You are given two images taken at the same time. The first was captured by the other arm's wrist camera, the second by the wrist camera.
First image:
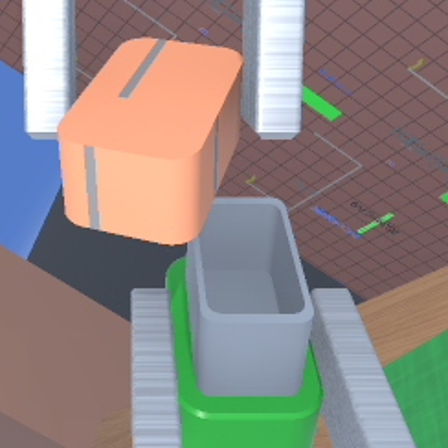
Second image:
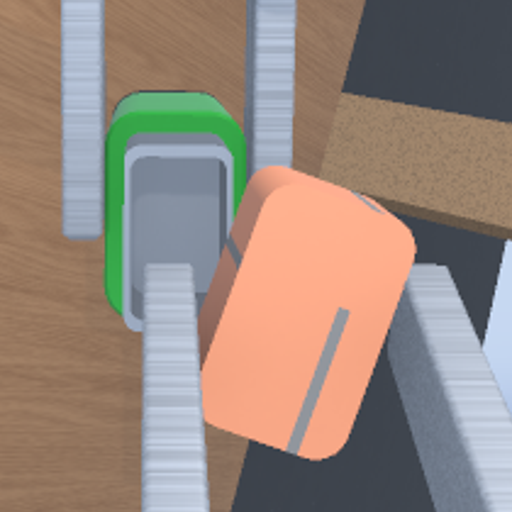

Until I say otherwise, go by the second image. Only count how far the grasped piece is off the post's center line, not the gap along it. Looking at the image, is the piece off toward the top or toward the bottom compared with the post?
It's off toward the bottom of the image.

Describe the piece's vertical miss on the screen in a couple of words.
Too far down

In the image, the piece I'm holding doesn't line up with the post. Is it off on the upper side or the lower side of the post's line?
lower

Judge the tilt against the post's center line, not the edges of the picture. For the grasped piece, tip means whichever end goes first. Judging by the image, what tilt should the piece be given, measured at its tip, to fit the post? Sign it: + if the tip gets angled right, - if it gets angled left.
2.0°

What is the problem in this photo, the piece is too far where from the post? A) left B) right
B

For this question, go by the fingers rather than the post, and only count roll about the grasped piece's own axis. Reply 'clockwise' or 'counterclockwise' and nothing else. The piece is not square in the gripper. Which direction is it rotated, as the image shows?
clockwise

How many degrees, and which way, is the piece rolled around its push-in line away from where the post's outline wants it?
19.9° clockwise.

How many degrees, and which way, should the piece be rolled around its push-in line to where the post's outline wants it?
19.9° counterclockwise.
